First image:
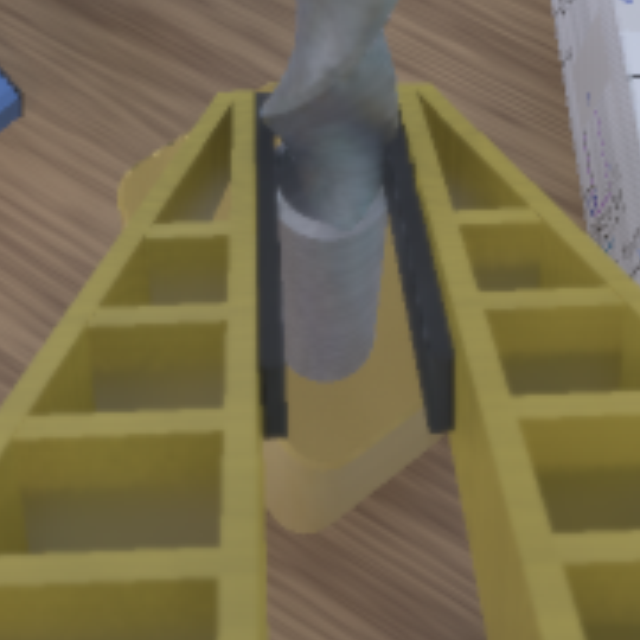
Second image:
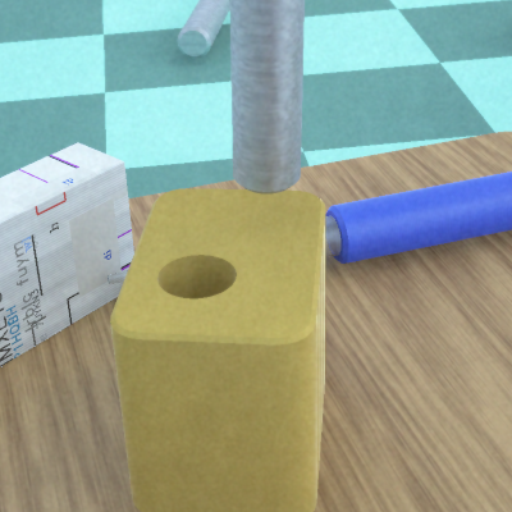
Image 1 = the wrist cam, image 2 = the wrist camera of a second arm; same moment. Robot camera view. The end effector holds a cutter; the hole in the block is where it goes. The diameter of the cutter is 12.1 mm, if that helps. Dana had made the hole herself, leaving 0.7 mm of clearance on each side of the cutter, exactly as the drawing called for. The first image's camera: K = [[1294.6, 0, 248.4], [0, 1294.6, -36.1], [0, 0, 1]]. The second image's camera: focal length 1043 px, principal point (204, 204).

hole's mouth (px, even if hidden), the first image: (294, 199)
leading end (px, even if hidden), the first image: (324, 335)
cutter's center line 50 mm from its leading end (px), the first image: (328, 141)
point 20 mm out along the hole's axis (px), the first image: (302, 132)
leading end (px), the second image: (266, 179)
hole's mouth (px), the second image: (197, 276)
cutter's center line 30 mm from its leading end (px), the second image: (267, 23)
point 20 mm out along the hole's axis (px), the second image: (189, 171)
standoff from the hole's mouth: 8.4 mm
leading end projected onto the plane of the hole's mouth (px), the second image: (267, 220)
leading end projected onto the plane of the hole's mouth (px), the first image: (319, 357)
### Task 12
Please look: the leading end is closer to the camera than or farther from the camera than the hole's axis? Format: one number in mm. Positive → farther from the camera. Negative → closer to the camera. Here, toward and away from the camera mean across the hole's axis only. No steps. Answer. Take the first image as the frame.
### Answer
-20.8
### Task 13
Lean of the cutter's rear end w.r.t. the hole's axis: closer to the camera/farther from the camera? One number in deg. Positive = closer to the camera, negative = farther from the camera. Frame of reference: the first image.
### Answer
-1
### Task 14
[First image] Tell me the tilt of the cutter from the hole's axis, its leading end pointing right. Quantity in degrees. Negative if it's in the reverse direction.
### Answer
4
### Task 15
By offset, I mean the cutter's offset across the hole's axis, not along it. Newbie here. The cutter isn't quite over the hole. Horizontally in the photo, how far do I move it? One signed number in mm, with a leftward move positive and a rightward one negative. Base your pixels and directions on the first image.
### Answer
+6.6 mm
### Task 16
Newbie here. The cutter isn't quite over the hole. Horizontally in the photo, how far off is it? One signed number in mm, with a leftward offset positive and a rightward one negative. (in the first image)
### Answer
-6.6 mm
